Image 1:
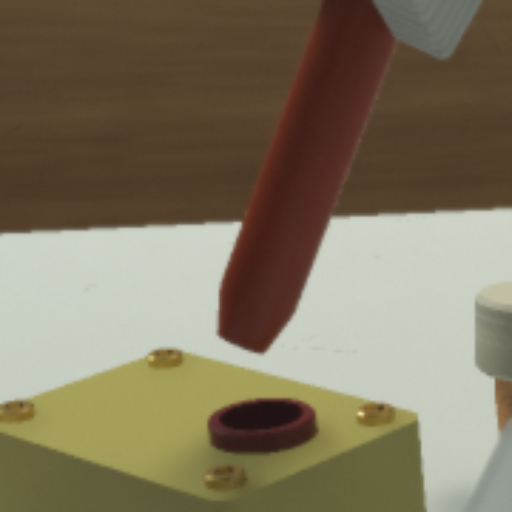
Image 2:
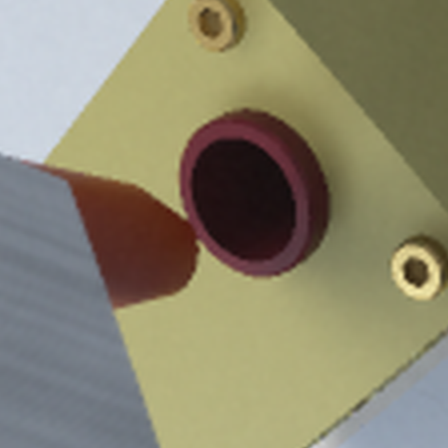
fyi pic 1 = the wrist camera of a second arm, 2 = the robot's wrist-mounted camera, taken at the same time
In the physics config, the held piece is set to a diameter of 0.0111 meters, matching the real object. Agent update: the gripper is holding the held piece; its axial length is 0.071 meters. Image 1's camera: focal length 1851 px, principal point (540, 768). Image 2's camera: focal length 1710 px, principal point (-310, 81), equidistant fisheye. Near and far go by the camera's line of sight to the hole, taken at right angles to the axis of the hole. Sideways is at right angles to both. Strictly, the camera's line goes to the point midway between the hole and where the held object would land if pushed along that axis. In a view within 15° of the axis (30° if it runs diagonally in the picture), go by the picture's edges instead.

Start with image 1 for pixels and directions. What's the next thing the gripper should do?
Swing the held piece's back end 27 deg left and 5 deg toward the camera, pivoting on its tip. Move the held piece 2 mm right and 1 mm toward the camera. Then slide it straight in.
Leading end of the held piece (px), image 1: (241, 343)
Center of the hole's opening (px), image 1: (261, 415)
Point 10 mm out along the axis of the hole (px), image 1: (252, 348)
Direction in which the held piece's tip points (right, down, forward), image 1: [-0.40, 0.86, 0.32]
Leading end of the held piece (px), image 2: (168, 255)
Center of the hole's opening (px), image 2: (242, 200)
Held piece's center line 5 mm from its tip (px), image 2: (130, 248)
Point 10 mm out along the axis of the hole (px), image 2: (177, 237)
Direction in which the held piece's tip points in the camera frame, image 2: [0.85, 0.19, 0.49]
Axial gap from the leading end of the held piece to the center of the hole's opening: 11 mm
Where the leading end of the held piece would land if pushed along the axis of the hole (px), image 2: (238, 214)
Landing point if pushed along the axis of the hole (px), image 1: (250, 414)
